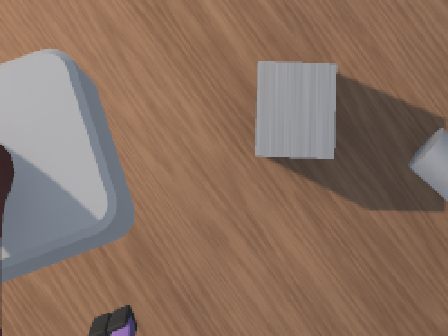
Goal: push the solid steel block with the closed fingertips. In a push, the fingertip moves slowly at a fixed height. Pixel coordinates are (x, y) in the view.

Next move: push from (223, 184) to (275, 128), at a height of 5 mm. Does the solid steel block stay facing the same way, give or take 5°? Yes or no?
Yes
